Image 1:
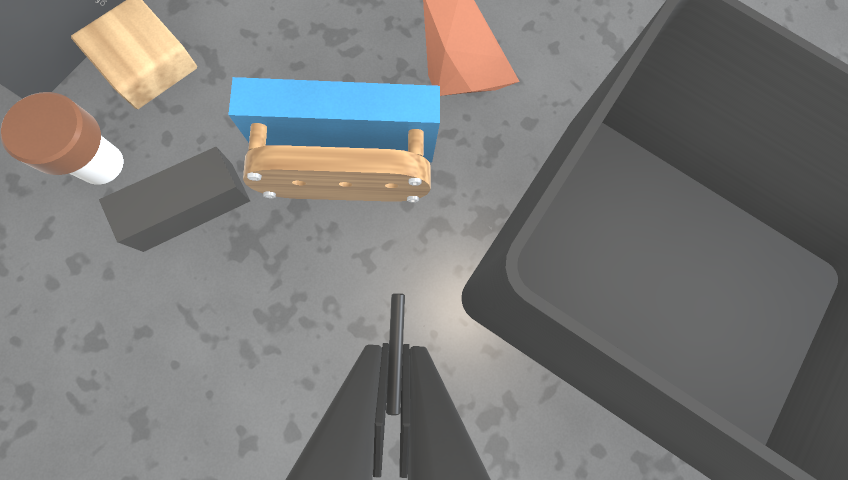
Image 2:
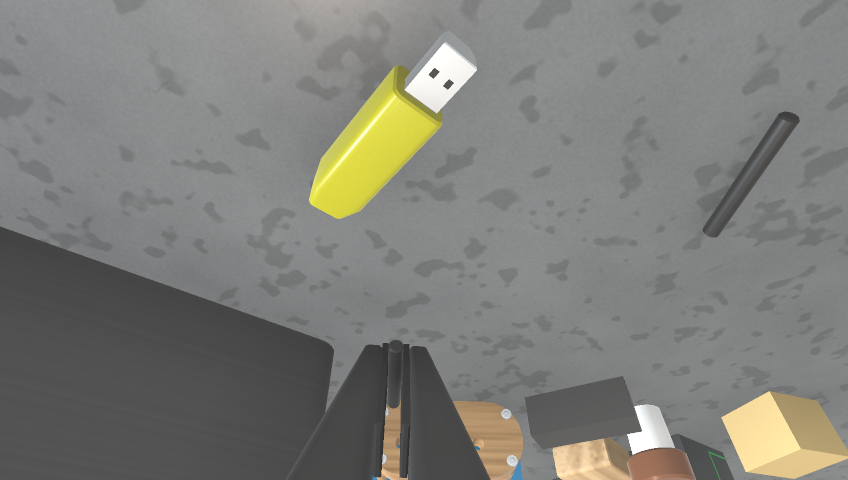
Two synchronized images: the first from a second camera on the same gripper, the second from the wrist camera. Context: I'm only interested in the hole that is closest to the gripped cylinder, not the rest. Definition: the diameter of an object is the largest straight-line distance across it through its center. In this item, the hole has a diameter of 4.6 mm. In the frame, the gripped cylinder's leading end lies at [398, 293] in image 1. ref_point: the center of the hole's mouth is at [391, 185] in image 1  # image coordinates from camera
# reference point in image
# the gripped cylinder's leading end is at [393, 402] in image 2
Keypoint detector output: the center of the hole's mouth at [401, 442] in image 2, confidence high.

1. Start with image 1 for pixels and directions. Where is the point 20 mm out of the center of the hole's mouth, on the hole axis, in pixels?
[390, 244]

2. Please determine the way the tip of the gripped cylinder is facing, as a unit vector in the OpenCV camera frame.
[0.03, -0.98, 0.22]

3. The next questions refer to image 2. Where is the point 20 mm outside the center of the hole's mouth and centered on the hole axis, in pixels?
[401, 421]

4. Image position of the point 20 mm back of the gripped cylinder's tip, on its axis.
[394, 373]

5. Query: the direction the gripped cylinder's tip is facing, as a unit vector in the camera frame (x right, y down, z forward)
[-0.07, 0.70, 0.71]

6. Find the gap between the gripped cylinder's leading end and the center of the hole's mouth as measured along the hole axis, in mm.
35.9

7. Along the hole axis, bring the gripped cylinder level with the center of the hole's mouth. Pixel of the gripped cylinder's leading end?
[393, 444]

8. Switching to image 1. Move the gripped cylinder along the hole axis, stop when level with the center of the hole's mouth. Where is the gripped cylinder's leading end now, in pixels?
[400, 185]

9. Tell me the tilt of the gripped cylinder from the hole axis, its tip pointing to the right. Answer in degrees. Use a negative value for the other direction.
1.1

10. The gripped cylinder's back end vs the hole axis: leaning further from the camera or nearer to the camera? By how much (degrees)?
0.0°

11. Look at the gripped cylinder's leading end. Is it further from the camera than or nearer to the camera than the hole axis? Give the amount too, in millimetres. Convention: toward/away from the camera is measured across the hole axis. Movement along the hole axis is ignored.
0.7 mm nearer

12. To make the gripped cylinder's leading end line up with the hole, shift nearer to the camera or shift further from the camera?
Further

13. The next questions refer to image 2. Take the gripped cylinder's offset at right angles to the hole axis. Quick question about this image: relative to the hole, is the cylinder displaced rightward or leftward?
It's displaced leftward.

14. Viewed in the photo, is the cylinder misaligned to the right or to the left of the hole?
Left
